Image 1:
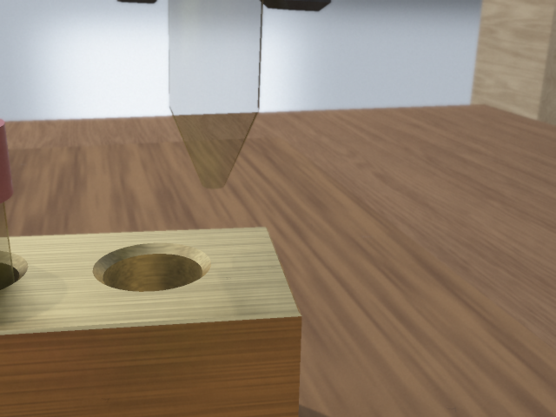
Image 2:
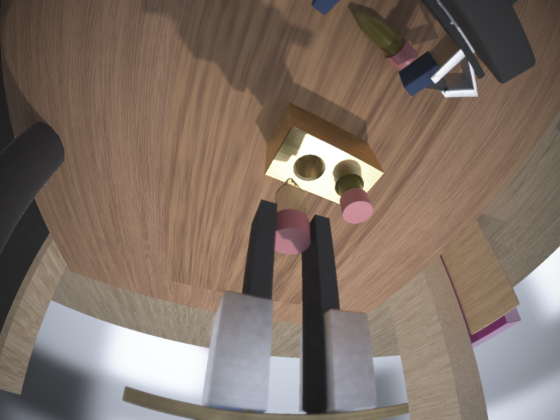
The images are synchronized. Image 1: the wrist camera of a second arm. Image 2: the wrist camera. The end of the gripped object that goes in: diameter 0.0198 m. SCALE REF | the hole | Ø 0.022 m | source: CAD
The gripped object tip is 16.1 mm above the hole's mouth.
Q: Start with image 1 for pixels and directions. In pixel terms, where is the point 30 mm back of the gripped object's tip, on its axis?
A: [215, 51]

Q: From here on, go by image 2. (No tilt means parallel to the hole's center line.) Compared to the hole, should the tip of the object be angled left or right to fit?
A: Left.

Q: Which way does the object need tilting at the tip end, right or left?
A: Left

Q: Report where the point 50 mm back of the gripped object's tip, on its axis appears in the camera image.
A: [289, 232]

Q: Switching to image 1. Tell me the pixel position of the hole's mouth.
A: [152, 265]

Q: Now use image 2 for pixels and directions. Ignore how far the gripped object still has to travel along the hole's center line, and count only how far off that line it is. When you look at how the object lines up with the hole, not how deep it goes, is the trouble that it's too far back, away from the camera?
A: No

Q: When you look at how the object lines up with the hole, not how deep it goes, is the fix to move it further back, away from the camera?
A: Yes

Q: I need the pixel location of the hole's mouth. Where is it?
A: [309, 168]

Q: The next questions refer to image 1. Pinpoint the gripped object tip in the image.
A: [213, 185]

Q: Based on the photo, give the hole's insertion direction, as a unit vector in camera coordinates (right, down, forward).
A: [-0.02, 0.94, 0.33]

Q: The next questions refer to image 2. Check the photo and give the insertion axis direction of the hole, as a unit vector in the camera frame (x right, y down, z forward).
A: [0.01, -0.69, 0.72]

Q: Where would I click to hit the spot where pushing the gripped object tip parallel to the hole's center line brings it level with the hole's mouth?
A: [289, 167]

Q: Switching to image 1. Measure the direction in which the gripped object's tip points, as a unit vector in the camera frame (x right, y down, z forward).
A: [-0.05, 0.95, 0.30]

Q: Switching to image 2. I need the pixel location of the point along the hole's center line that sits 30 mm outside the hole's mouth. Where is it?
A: [313, 192]

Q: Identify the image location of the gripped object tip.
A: [290, 180]

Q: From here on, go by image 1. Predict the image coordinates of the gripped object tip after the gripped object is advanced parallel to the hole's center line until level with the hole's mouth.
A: [214, 250]

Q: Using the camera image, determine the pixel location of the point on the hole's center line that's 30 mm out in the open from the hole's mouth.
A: [146, 133]

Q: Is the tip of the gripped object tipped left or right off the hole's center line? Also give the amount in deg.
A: Left, 2°

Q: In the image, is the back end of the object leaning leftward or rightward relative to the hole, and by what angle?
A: Rightward, 2°
